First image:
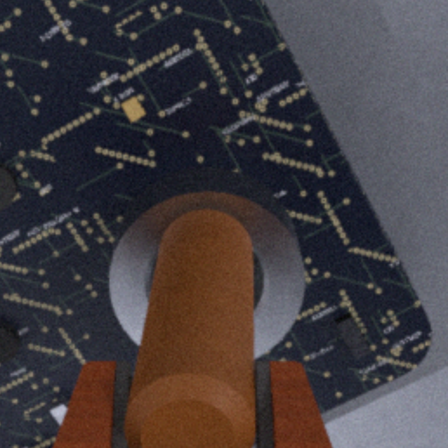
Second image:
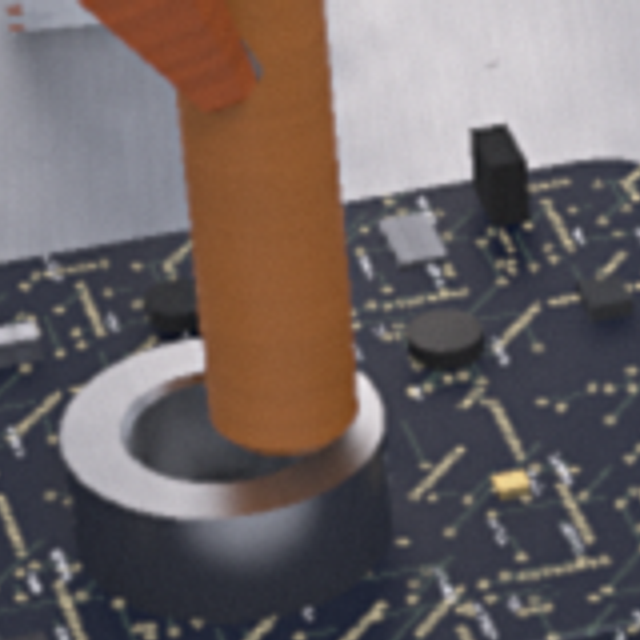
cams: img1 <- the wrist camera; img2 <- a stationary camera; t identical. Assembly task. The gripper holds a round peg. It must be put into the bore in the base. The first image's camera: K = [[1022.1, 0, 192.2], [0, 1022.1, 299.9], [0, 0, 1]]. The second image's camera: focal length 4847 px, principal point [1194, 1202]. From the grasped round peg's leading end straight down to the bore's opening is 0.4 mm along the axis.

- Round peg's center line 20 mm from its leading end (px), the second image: [269, 246]
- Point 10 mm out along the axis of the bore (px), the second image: [211, 338]

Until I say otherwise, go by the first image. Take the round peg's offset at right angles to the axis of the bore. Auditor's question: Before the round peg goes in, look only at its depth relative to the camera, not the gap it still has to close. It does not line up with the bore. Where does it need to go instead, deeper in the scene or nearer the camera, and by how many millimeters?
Deeper in the scene, 6.4 mm

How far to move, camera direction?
6.4 mm away from the camera.
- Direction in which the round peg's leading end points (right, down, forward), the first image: [0.05, -0.43, 0.90]
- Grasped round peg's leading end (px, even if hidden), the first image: [206, 248]
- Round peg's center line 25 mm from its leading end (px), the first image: [199, 320]

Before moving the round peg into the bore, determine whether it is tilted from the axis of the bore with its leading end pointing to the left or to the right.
Right
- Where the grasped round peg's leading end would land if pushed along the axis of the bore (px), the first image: [206, 247]
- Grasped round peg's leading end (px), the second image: [286, 428]
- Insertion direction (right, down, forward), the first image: [0.00, -0.43, 0.90]
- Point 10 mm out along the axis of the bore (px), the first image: [207, 312]
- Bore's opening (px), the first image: [207, 284]
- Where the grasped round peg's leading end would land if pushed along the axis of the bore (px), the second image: [287, 431]
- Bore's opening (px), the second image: [222, 425]
